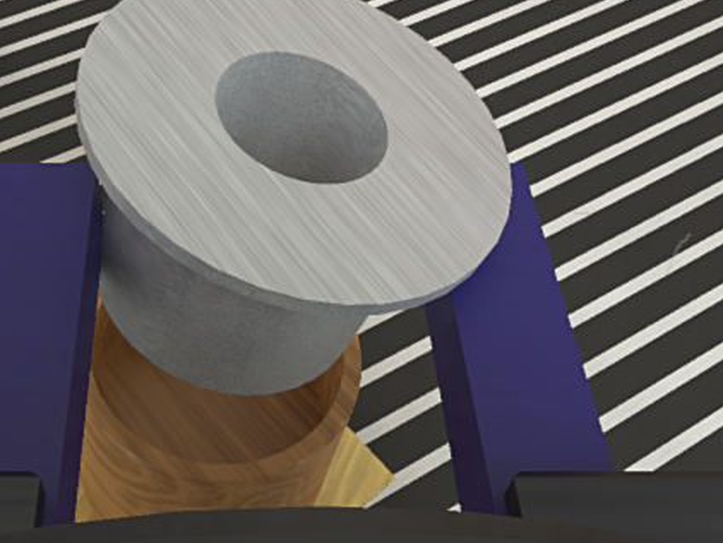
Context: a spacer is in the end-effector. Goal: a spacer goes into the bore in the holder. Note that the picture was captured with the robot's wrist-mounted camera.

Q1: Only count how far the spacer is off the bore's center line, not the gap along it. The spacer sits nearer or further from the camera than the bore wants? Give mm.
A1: Nearer, 1 mm.

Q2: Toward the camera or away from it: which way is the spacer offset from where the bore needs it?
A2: Toward

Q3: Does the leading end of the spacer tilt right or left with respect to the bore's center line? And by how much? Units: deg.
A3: Left, 10°

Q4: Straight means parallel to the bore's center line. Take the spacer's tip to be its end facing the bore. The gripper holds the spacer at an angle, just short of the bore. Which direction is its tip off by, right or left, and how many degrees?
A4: Left, 10 degrees
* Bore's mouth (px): (217, 345)
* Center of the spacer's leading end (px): (229, 272)
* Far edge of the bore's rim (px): (232, 247)
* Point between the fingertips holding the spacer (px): (258, 188)
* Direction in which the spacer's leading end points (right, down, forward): [-0.25, 0.61, 0.76]
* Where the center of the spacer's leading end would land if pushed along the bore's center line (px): (217, 353)
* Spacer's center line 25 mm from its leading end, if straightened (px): (250, 136)
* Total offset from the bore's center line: 1 mm
